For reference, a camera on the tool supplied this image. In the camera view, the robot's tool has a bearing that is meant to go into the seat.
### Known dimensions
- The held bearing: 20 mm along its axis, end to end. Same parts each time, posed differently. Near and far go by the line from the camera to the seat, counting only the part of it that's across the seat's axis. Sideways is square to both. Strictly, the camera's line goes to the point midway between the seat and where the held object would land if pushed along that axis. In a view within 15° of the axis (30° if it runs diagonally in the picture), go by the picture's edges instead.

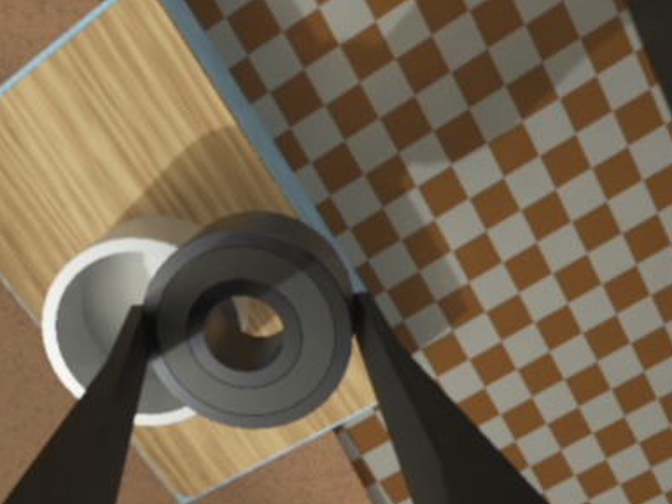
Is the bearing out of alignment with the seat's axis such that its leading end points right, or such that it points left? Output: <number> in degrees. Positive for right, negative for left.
+6

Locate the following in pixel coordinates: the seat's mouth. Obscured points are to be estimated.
[140, 337]

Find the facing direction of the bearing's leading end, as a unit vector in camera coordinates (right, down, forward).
[0.20, -0.32, 0.93]

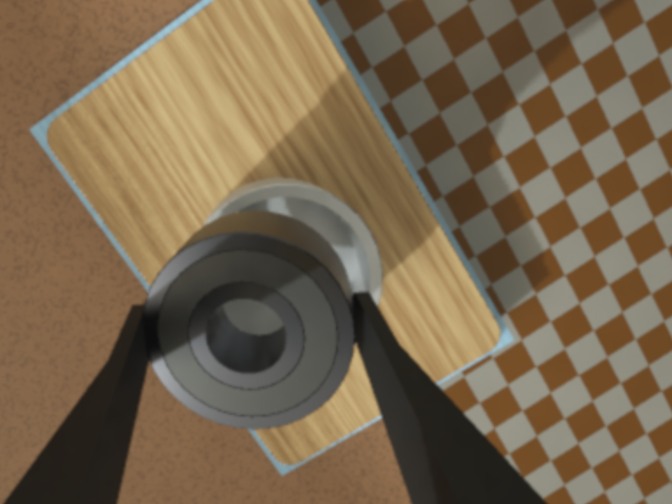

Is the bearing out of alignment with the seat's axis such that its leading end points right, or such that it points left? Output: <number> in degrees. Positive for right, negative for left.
+8

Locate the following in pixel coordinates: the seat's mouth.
[284, 283]

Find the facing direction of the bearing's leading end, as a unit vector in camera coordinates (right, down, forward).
[0.16, -0.35, 0.92]

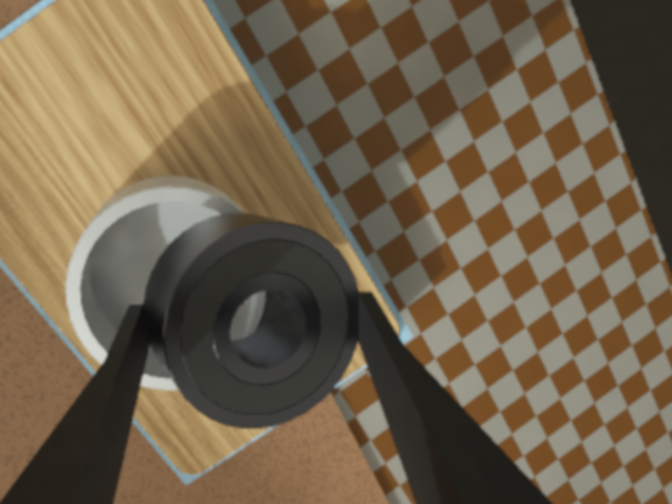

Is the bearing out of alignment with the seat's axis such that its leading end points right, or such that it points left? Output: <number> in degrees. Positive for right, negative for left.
-13

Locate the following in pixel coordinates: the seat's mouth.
[174, 294]

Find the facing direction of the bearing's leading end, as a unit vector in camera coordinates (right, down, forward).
[-0.34, -0.23, 0.91]

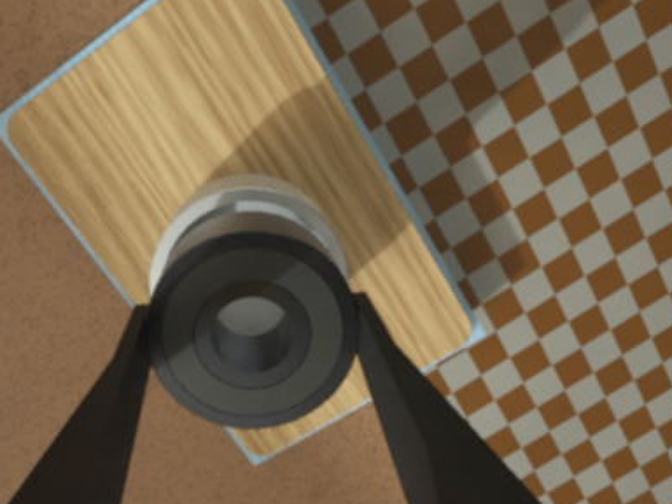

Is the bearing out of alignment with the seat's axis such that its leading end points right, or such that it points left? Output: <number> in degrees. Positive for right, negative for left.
0

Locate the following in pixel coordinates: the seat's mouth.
[249, 288]

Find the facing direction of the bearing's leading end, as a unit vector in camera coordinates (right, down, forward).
[0.01, -0.33, 0.95]

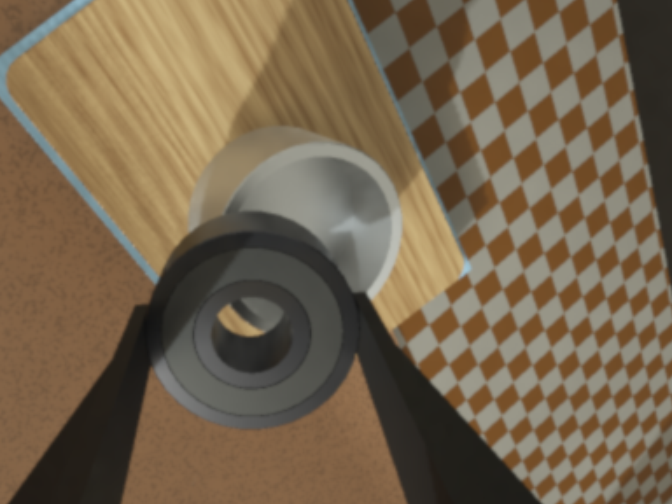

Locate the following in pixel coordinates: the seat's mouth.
[312, 246]

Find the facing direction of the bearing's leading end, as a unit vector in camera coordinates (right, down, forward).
[0.01, -0.33, 0.95]

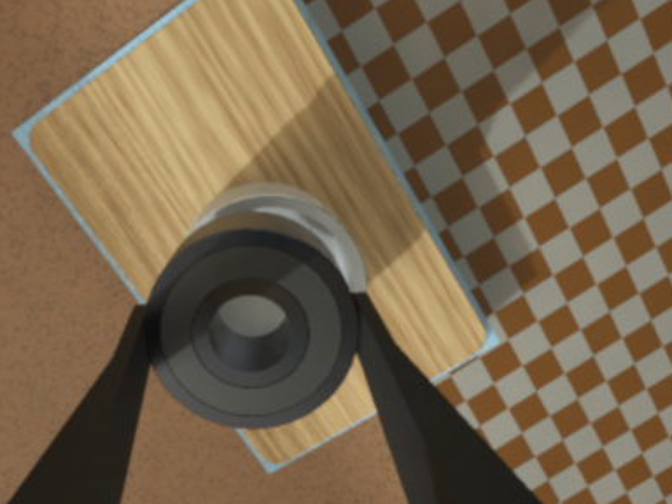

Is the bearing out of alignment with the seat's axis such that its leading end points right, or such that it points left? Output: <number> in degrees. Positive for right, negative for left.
+3

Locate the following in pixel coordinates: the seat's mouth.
[268, 293]

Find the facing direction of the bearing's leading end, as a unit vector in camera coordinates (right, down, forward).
[0.05, -0.30, 0.95]

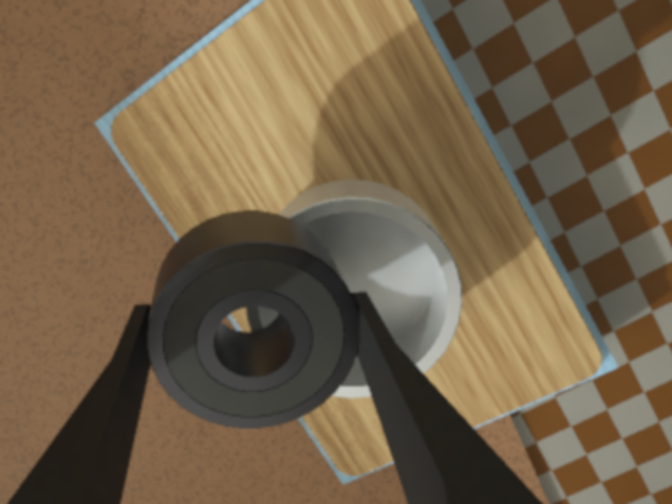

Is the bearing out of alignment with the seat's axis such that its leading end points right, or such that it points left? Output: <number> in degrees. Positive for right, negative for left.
-13

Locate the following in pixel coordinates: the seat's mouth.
[349, 304]

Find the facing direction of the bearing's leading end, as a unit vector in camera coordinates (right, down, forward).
[-0.04, -0.43, 0.90]

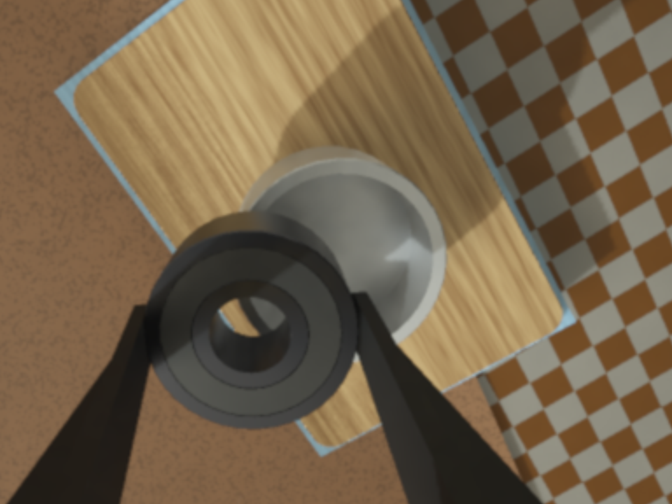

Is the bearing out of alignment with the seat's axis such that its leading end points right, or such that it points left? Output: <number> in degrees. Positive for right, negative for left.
+1

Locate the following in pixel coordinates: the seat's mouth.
[338, 268]

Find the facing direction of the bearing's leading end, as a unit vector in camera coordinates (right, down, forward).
[0.06, -0.33, 0.94]
